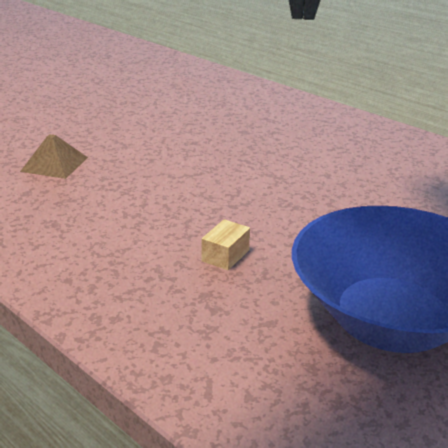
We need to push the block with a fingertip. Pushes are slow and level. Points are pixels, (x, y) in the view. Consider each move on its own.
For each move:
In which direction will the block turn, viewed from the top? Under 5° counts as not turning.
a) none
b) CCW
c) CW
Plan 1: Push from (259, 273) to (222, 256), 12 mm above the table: c
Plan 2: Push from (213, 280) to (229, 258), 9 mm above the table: b
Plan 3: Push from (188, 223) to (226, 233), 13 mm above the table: c
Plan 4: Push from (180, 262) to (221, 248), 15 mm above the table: b
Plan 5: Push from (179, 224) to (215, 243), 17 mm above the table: b
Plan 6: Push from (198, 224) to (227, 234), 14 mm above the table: c
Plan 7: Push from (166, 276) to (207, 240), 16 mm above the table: c
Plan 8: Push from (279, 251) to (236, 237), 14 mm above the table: b
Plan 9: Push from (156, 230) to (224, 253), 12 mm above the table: b
